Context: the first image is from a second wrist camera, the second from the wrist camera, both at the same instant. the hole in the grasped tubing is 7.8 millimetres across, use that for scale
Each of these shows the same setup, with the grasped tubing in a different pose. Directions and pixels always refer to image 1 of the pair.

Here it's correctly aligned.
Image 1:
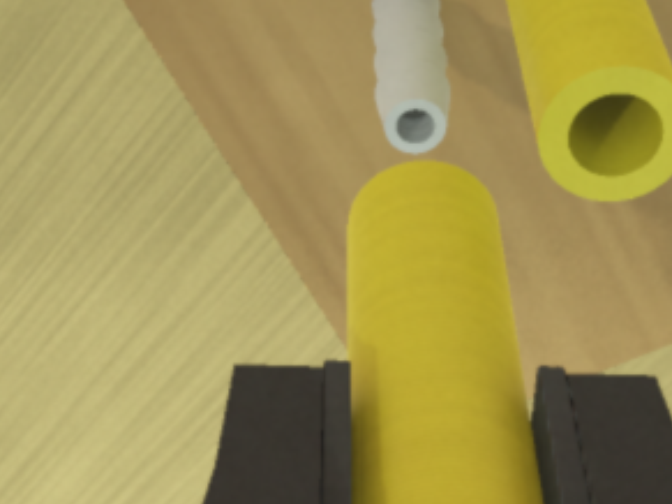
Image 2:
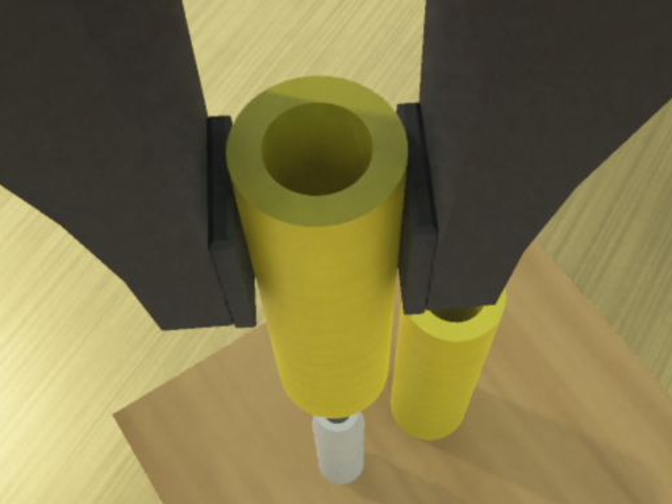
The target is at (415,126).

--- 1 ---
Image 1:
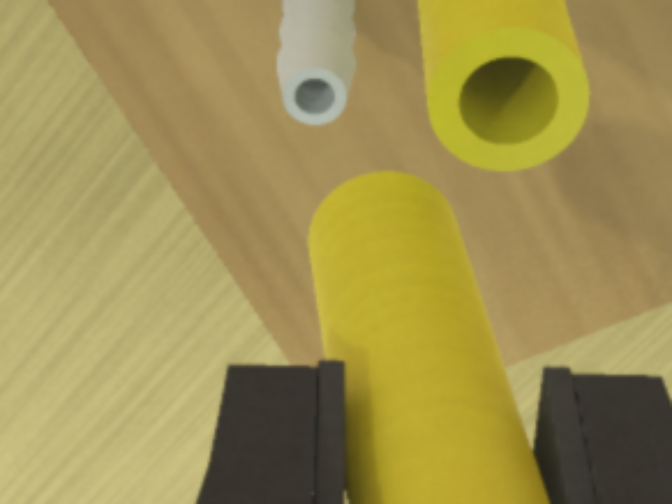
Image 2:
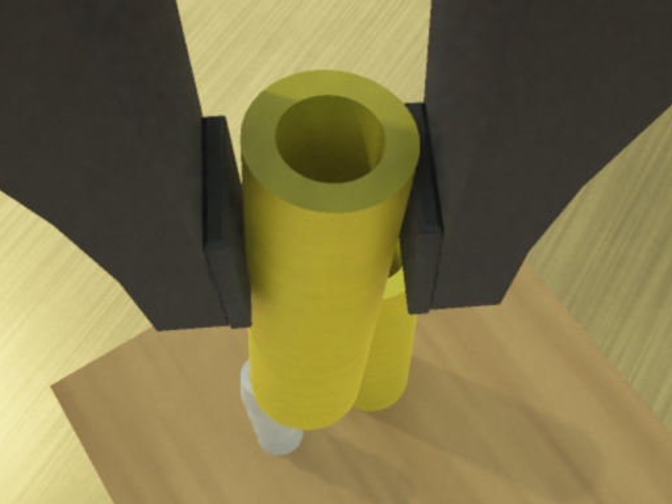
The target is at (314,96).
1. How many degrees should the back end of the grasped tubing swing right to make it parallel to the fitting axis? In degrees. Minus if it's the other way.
-6
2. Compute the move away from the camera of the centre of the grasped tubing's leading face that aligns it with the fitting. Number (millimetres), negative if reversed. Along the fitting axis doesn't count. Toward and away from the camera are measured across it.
-6.1
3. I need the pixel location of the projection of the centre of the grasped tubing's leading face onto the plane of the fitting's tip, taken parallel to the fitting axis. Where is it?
(379,155)
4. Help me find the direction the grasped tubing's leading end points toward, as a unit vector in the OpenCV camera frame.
[-0.09, -0.48, 0.87]

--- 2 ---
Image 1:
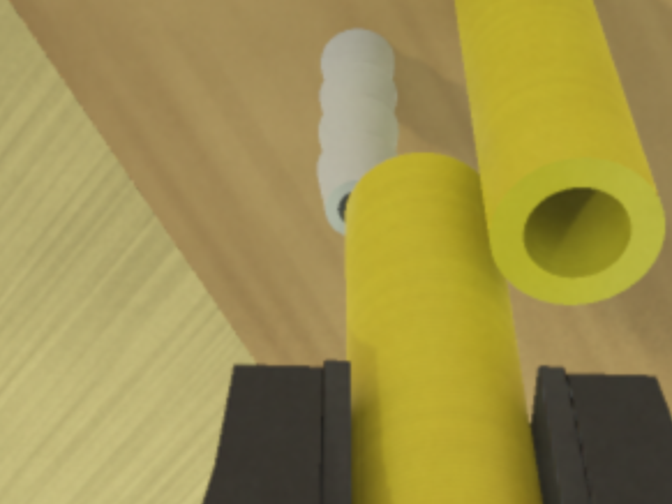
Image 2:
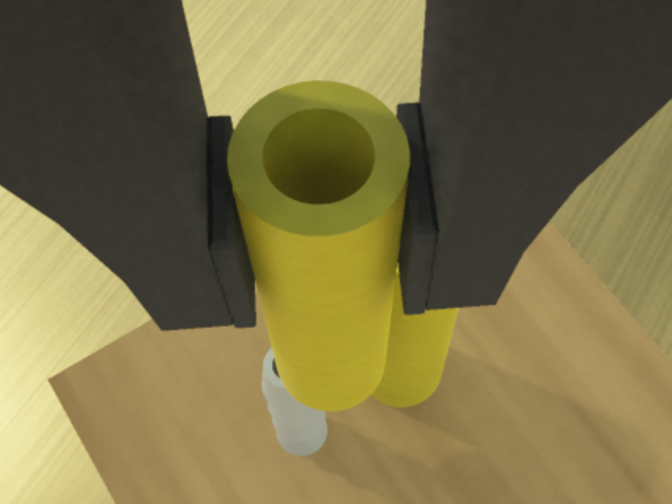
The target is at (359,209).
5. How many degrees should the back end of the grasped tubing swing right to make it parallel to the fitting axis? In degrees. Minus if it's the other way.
0
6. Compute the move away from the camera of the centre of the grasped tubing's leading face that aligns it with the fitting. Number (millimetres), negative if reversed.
-0.4
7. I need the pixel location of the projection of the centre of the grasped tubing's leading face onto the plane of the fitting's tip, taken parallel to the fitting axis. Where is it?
(420,210)
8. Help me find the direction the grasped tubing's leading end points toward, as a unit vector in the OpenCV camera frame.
[0.00, -0.55, 0.83]

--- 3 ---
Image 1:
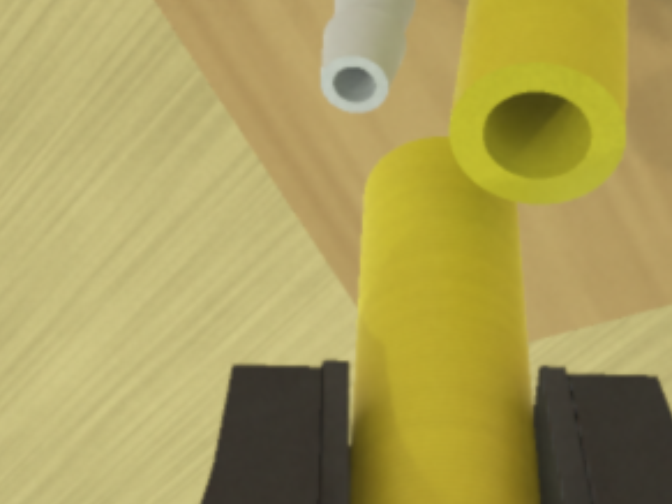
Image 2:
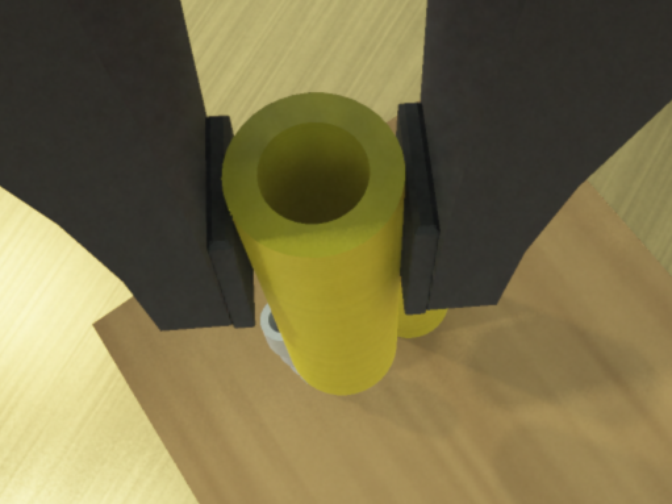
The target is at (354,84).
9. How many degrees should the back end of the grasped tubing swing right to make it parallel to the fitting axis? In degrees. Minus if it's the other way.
-6
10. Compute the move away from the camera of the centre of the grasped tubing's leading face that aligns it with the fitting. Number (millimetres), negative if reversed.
-4.8
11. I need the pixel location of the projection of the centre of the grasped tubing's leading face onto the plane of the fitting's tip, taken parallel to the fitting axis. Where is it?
(447,148)
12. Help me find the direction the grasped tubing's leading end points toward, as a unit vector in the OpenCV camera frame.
[0.05, -0.61, 0.79]
